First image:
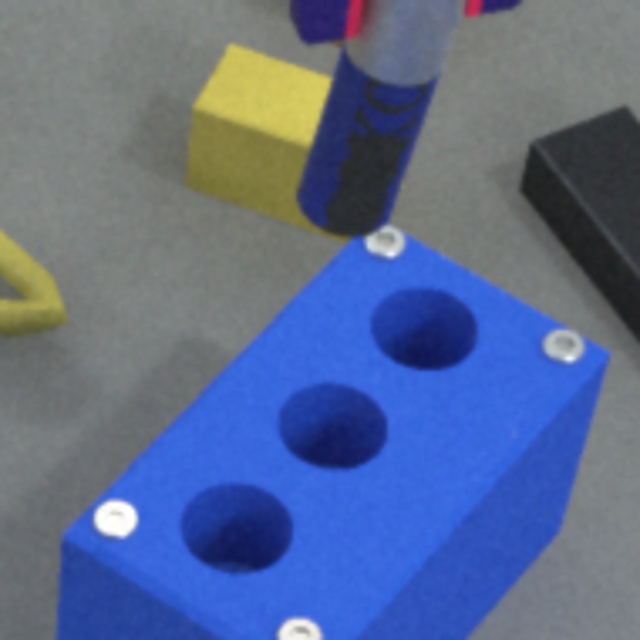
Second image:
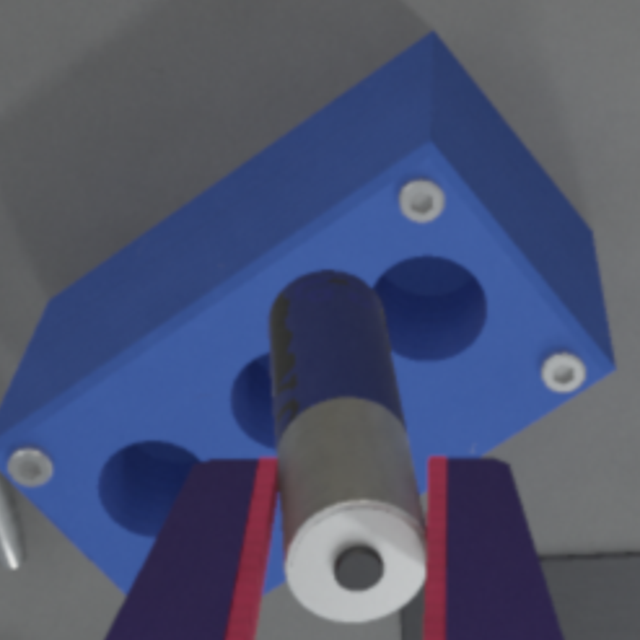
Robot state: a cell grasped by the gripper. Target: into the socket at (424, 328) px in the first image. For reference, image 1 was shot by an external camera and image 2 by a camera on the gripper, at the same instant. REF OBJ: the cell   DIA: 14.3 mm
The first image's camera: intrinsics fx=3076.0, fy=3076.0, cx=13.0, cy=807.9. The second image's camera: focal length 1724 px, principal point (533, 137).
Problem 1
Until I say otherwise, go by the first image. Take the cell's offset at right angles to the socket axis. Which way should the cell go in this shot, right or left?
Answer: It should go right.
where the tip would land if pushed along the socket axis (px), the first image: (328, 296)
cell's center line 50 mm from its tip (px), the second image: (358, 564)
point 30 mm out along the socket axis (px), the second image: (424, 426)
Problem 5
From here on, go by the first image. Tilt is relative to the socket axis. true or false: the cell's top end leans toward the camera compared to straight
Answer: false
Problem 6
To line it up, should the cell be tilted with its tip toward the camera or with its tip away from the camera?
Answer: Tilt it 3.2° with its tip away from the camera.
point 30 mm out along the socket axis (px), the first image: (452, 191)
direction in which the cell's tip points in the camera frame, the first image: [-0.15, 0.54, 0.83]
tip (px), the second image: (326, 319)
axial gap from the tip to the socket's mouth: 20.5 mm
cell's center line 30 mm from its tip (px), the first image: (394, 51)
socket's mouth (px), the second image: (427, 309)
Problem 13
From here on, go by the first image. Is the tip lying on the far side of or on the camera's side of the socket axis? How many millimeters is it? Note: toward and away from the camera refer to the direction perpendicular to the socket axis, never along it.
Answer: far side, 3.1 mm
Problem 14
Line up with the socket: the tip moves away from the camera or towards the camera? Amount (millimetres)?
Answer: towards, 3.1 mm
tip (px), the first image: (343, 204)
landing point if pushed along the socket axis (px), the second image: (336, 247)
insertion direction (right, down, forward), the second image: [-0.04, -0.38, 0.92]
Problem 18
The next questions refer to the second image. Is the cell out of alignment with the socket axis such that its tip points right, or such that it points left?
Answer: left
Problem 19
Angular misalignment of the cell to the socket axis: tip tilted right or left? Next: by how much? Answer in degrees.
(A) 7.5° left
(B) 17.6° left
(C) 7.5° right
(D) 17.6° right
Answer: A
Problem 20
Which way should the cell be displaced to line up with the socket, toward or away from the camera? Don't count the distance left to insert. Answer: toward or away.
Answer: away
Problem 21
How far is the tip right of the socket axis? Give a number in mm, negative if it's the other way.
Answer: -13.0
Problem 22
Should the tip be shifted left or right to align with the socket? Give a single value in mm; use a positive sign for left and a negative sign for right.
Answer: -13.0
